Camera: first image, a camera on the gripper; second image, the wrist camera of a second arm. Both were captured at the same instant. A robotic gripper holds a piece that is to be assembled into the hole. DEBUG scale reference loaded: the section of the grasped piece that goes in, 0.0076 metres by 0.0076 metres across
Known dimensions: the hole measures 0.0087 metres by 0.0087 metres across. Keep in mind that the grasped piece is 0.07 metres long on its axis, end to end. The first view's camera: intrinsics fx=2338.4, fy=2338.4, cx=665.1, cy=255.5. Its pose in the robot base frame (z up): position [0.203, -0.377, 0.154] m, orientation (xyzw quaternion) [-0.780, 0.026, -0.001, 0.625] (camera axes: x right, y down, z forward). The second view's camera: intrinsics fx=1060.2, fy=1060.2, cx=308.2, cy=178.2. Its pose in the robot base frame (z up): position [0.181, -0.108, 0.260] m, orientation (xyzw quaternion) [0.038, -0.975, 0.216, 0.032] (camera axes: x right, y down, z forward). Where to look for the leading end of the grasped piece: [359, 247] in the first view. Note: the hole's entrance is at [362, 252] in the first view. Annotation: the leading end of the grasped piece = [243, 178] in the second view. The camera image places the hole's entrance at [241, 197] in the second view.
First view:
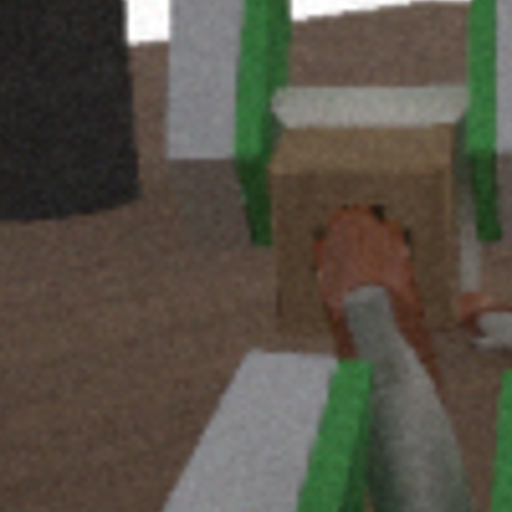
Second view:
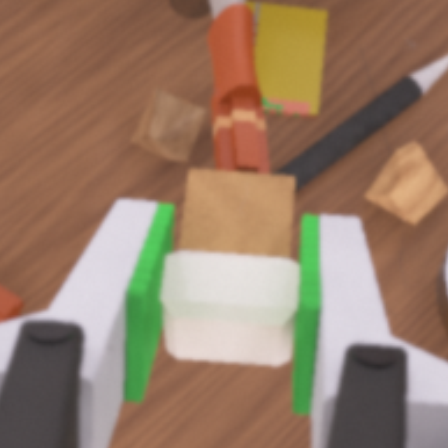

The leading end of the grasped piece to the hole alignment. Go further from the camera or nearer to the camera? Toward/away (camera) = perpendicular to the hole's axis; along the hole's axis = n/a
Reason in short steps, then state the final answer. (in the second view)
The second view: tip at [243, 178], hole at [241, 197]
The first view: tip at [359, 247], hole at [362, 252]
Let g be the gap along the axis, d the offset away from the second view's camera, and s the offset to the right in the second view
s ≈ 0.0 mm
In the second view it looks 2.9 mm out along the axis: 0.87 g - 0.5 d = 2.9
In the first view it looks -0.4 mm out along the axis: 0.33 g + 0.9 d + 0.29 s = -0.4
Solving: g = 2.5 mm, d = -1.4 mm
=> further
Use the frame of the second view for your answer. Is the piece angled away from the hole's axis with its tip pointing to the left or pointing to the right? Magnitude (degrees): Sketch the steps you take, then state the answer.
Tip at [243, 178]
30 mm back along its center line: [230, 27]
If it were straight, that would be at [258, 27]
The difference has a component of 27.3 px to the left
At about 5.92 px/mm, that's 27.3 / 5.92 = 4.6 mm
Its rear end leans asin(4.6 / 30) = 9° that way, so its tip points to the right
=> right, 9 degrees
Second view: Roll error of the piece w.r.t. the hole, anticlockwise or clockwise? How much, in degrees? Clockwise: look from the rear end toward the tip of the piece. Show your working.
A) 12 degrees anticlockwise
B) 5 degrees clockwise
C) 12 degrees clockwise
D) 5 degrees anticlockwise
Across its tip, its midline runs from [219, 177] to [267, 180]
Matched to the hole, that would run from [218, 180] to [267, 177]
So it's rolled about 12° anticlockwise
=> A
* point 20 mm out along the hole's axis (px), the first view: [343, 332]
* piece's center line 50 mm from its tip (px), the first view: [417, 481]
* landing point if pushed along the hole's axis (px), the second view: [241, 193]
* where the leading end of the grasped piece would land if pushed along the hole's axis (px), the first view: [362, 238]
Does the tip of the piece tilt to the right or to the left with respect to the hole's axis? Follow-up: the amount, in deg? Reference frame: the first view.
left, 9 degrees
